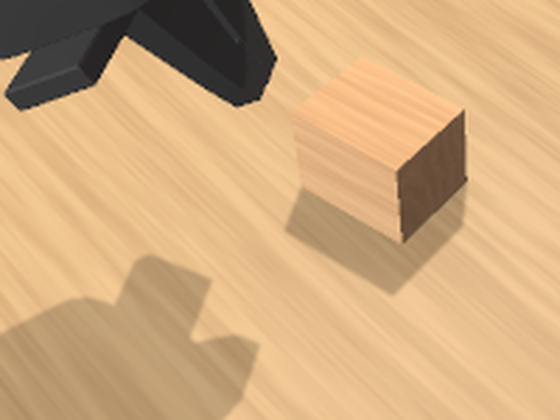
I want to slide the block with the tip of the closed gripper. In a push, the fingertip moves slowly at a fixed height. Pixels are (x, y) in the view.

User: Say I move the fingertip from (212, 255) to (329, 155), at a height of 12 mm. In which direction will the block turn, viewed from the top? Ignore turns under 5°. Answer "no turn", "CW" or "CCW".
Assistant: CW
